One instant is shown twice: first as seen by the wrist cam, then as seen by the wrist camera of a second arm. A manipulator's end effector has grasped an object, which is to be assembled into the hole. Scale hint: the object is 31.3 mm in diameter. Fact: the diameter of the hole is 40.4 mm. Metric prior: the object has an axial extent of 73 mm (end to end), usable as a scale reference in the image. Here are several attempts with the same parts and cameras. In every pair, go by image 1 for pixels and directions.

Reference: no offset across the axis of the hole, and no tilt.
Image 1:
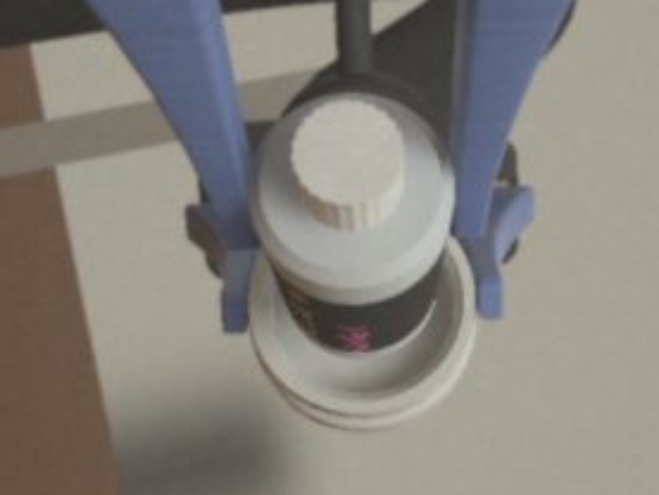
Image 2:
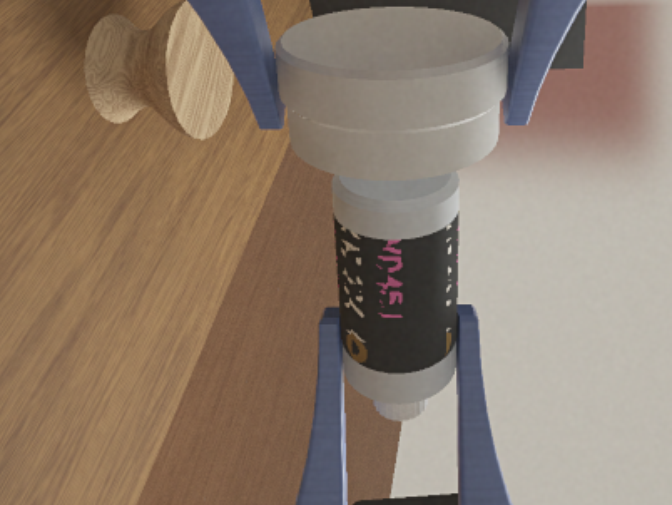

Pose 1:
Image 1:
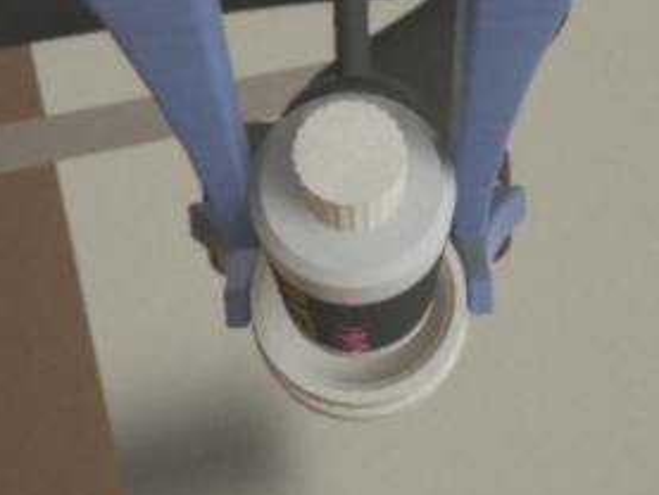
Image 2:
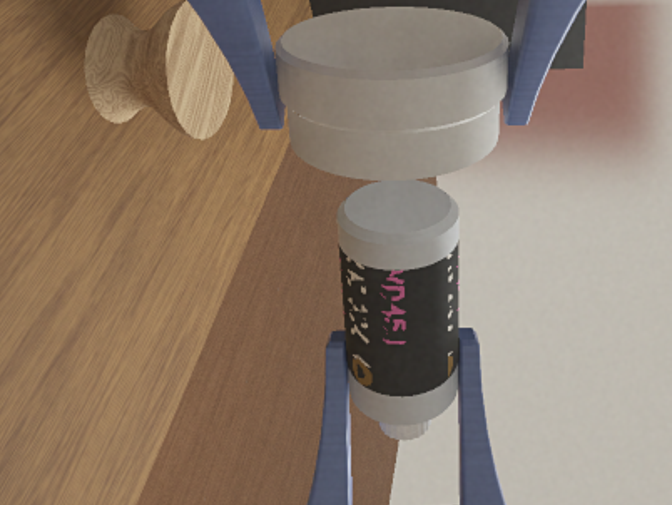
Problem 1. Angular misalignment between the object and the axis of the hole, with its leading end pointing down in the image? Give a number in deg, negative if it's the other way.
0.3
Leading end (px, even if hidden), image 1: (358, 285)
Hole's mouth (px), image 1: (358, 294)
